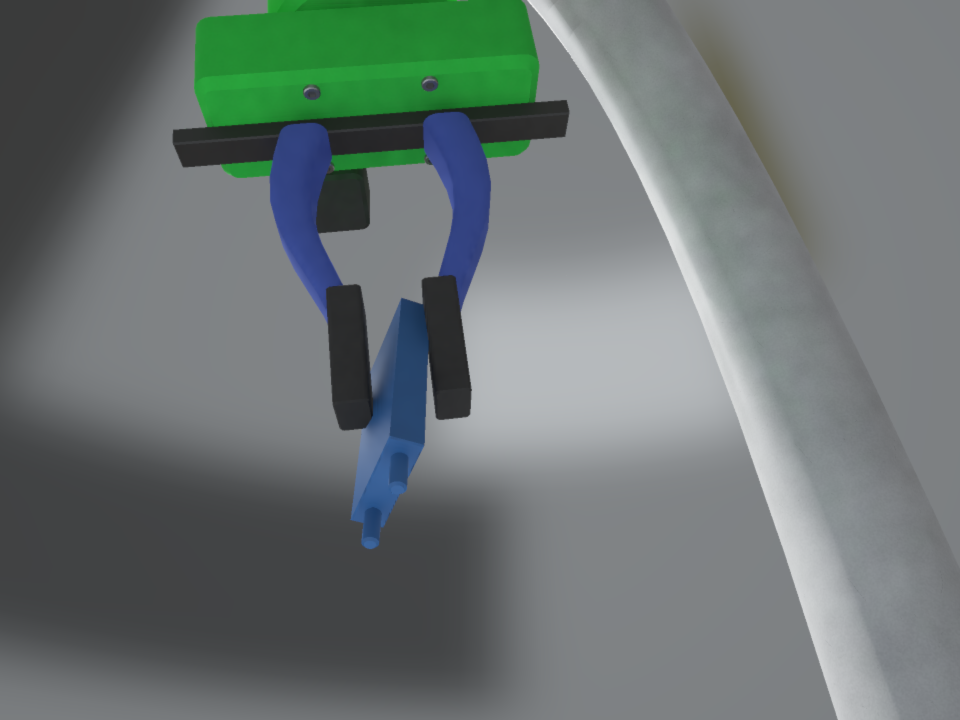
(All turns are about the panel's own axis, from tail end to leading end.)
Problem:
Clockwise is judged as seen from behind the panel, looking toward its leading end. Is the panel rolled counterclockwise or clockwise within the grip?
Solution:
Counterclockwise
